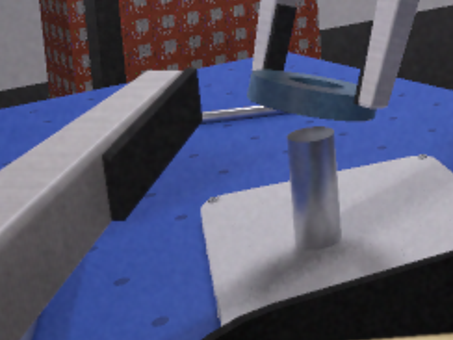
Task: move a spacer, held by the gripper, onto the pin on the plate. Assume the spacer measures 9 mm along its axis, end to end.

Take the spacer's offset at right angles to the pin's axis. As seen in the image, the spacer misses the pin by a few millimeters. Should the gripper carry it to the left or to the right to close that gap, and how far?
To the left, 1.1 mm
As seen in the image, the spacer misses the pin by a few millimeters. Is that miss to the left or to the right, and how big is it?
To the right, 1.1 mm
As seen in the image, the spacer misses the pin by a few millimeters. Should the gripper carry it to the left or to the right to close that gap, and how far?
To the left, 1.1 mm
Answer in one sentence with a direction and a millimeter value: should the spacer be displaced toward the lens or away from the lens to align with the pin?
It should be displaced 3.7 mm toward the lens.
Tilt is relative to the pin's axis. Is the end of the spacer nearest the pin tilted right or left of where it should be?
left
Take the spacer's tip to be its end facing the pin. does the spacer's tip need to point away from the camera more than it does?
yes
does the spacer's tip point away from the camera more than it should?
no
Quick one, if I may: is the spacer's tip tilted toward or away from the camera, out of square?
Toward
